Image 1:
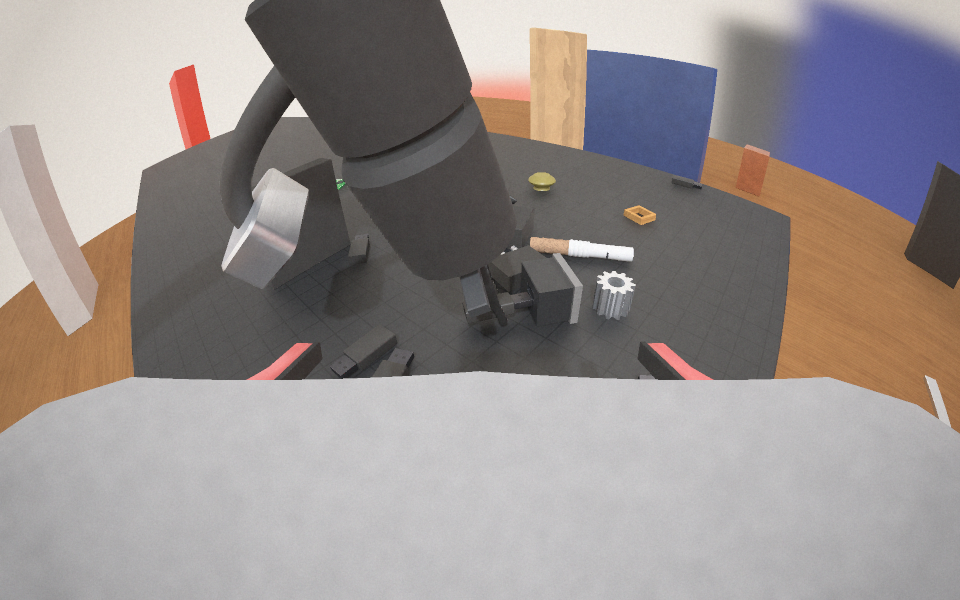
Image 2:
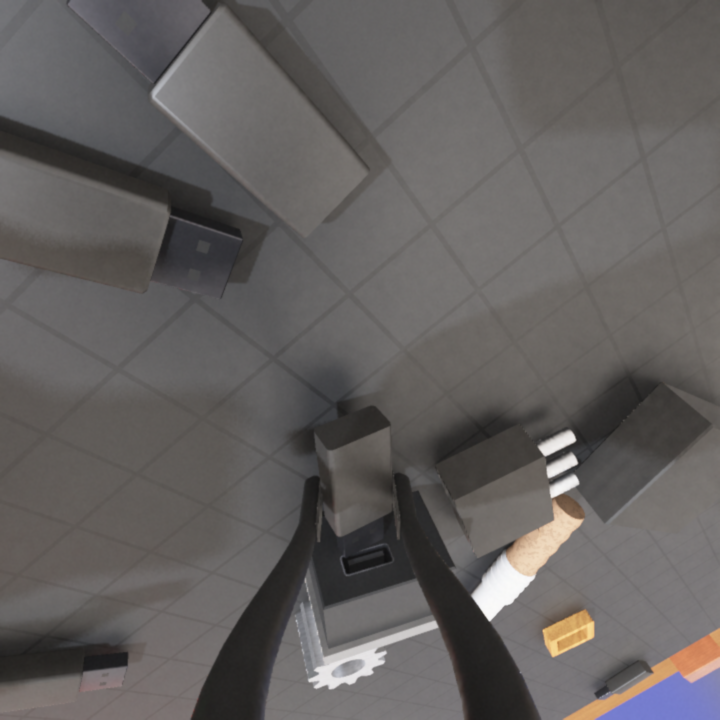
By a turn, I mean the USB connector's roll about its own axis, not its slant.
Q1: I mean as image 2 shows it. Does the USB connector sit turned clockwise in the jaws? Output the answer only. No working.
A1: no
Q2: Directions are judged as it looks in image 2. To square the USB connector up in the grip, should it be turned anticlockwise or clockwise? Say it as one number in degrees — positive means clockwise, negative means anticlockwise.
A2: 27
